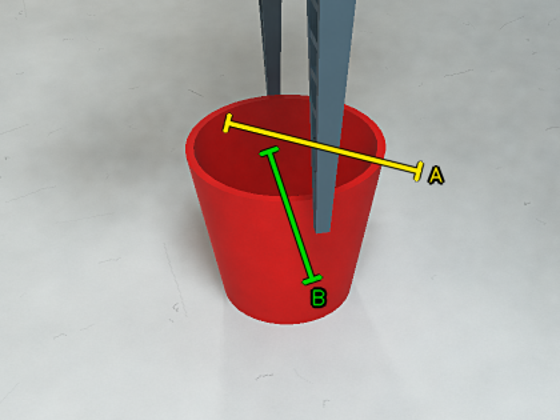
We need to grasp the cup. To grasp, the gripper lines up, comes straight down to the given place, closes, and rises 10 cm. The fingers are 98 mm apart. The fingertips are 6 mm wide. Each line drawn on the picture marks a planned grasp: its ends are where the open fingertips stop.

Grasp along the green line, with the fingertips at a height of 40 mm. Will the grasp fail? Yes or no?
No
